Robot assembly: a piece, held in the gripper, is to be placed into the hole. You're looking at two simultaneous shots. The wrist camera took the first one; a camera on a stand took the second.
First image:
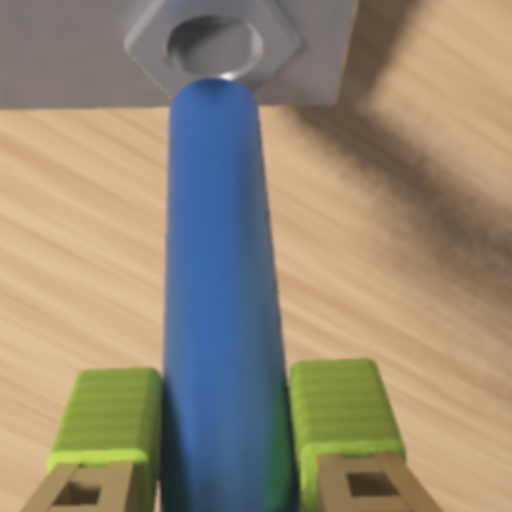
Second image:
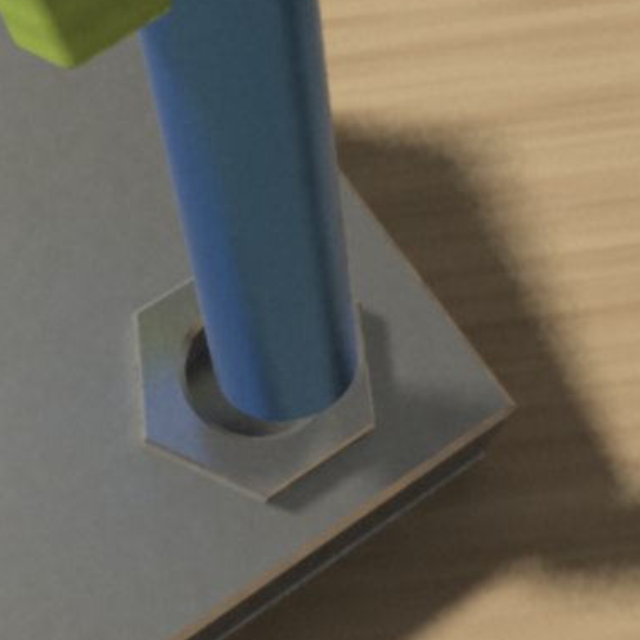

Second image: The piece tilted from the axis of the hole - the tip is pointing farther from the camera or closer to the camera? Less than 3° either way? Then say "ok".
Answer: closer
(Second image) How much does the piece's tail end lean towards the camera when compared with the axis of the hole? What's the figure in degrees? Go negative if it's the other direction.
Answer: -12
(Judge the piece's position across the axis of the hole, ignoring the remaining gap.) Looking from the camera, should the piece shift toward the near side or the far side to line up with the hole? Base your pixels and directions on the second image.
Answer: Far side
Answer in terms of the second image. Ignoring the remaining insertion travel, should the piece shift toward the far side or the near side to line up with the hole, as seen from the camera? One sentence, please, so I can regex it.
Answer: It should shift toward the far side.
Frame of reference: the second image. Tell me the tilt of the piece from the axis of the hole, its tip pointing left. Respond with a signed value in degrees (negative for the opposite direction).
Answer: -17
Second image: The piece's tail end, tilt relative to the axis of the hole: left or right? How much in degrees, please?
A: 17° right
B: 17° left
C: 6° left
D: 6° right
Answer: B
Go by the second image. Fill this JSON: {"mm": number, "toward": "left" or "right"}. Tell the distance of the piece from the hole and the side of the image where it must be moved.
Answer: {"mm": 3, "toward": "left"}
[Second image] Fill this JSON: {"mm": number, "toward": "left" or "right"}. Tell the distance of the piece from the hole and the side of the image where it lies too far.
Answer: {"mm": 3, "toward": "right"}
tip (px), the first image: (213, 117)
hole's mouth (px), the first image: (212, 50)
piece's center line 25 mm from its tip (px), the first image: (217, 211)
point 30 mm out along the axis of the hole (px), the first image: (217, 203)
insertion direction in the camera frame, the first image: [-0.01, -0.89, 0.46]
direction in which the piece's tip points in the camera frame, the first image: [0.01, -0.67, 0.75]
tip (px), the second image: (286, 361)
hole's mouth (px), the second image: (255, 368)
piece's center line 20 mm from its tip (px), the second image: (266, 243)
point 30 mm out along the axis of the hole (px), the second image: (290, 272)
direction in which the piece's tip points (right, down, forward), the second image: [-0.03, 0.57, 0.82]
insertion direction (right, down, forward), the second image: [-0.27, 0.32, 0.91]
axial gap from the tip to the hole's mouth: 11 mm
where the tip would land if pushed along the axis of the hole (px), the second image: (273, 392)
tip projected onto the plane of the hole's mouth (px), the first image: (211, 63)
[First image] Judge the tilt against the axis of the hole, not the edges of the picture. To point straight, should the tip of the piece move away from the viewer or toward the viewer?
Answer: toward
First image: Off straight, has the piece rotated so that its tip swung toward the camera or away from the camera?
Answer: Away from the camera
